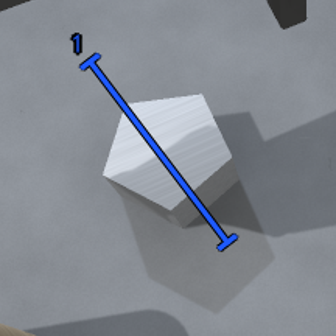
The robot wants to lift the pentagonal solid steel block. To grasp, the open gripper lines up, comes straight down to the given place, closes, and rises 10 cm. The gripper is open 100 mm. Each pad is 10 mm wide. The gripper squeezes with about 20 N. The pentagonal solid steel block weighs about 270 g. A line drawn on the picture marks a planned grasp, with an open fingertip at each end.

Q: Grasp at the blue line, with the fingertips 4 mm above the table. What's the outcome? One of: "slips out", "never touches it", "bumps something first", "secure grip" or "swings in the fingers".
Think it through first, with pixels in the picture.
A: Open fingertips: (90, 61) and (227, 242)
Way in: clear.
The fingers overlap it by 19 mm from their tips.
Width at the pads: 44 mm
Once gripped, the pads press on it head-on.
Weight: about 270 g
Center of mass: (173, 158), 3 mm horizontally from the middle of where it's gripped
The pads can hold that.
Answer: secure grip
